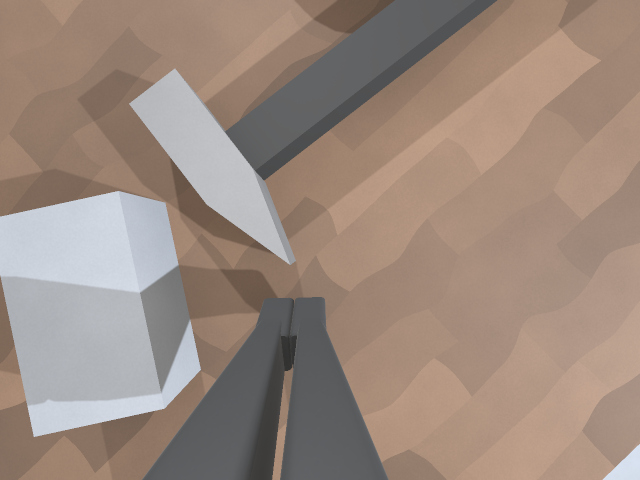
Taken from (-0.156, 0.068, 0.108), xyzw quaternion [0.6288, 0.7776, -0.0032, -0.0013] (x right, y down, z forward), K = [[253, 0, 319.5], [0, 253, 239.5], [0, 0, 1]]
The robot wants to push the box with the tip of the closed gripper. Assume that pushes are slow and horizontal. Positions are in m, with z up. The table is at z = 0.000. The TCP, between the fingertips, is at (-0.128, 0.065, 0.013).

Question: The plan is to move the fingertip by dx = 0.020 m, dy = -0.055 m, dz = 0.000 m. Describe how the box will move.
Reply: It slides, and turns clockwise by about 25° (seen from above).
